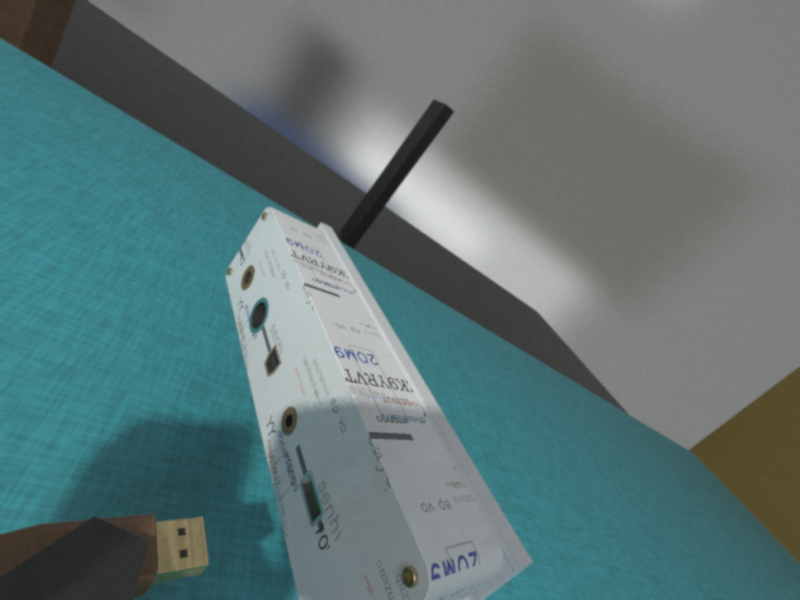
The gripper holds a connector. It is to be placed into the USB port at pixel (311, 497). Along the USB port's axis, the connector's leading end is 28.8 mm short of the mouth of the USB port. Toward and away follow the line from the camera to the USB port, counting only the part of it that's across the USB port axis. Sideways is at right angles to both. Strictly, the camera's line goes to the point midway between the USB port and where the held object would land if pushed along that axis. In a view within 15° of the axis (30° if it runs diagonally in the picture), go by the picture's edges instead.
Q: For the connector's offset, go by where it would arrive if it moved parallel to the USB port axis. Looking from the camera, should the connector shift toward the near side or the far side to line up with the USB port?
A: Near side
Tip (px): (202, 544)
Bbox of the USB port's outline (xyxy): [301, 473, 321, 522]
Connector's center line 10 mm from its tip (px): (159, 551)
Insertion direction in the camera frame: [0.67, 0.27, 0.69]
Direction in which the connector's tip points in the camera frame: [0.67, 0.27, 0.69]
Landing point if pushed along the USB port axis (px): (299, 529)
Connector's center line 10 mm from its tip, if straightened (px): (159, 551)
